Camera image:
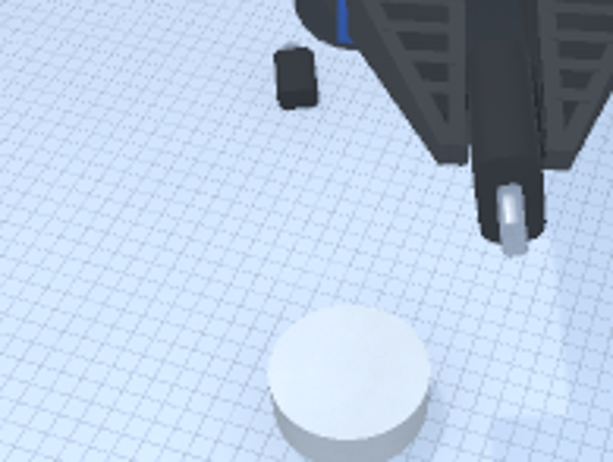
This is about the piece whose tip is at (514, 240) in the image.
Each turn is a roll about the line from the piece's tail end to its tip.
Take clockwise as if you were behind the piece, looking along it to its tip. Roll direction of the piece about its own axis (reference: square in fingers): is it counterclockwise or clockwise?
clockwise
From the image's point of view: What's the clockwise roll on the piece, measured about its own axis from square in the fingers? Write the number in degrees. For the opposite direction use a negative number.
-11.6
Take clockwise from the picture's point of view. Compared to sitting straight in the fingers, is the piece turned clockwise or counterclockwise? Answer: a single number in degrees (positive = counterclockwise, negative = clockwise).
11.6
